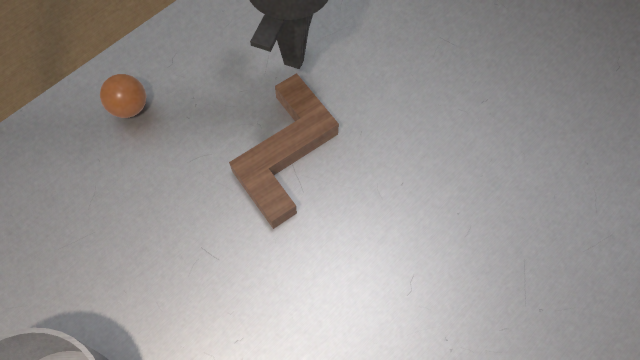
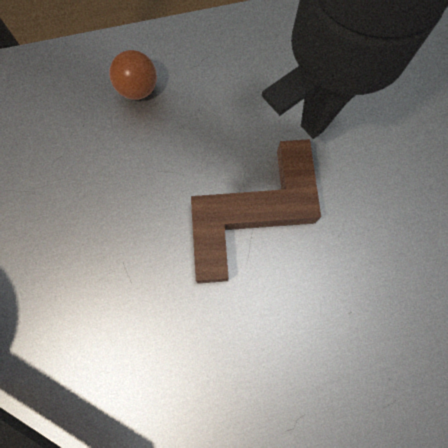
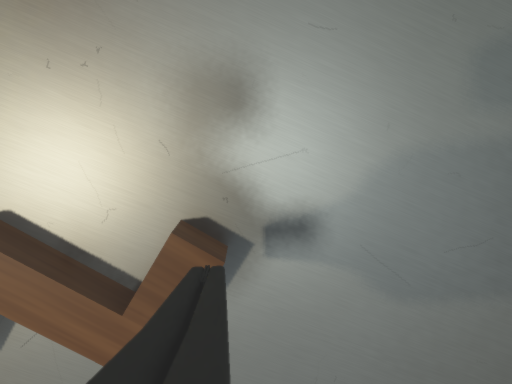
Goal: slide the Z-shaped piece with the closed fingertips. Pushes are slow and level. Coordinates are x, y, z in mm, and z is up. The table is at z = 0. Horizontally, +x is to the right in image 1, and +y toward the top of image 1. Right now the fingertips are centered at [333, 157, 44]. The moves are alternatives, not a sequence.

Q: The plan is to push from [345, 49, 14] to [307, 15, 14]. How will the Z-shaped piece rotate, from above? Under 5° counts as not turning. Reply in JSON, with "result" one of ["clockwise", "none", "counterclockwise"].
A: {"result": "clockwise"}

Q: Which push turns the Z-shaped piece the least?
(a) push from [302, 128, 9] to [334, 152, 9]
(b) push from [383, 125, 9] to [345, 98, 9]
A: (b)

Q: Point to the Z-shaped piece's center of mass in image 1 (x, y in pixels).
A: [285, 147]
